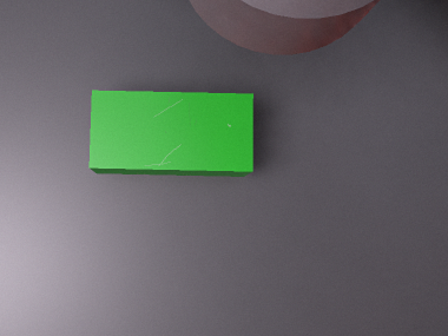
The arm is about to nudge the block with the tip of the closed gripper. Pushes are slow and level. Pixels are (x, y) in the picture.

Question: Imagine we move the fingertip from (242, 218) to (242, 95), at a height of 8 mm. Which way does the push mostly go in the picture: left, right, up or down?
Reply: up

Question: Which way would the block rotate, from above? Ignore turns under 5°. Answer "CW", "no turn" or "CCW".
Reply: CCW
